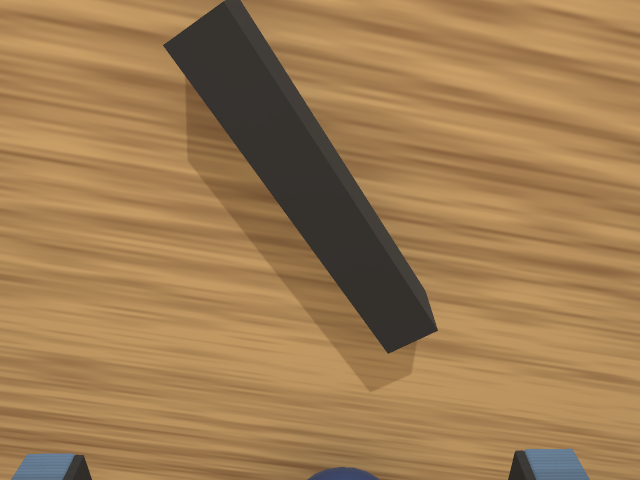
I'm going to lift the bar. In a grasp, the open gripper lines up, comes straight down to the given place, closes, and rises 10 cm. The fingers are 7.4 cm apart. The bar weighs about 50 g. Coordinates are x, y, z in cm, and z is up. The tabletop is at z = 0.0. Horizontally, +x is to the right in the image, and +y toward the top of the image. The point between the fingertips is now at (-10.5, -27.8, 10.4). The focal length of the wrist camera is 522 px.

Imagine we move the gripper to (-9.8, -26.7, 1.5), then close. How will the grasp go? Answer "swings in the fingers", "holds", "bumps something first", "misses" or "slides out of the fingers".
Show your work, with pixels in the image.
Open fingertips: (214, 211) and (446, 209)
Their height above the table: 1.5 cm
Way in: clear.
The fingers overlap it by 0.9 cm from their tips.
Width at the pads: 3.0 cm
Once gripped, the pads press on it head-on.
Weight: about 50 g
Center of mass: (320, 192), 0.6 cm horizontally from the middle of where it's gripped
The pads can hold that.
Answer: holds

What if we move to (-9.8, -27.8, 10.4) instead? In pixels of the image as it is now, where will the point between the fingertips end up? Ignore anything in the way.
(338, 478)

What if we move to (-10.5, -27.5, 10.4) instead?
(299, 467)

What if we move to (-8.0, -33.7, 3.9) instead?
(379, 425)
